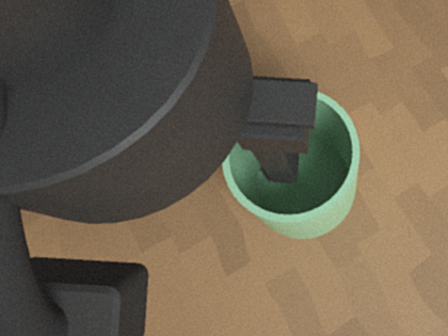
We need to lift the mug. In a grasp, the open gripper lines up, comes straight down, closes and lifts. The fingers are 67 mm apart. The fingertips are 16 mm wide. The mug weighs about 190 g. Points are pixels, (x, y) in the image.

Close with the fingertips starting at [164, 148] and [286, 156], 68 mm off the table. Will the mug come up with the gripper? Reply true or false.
true
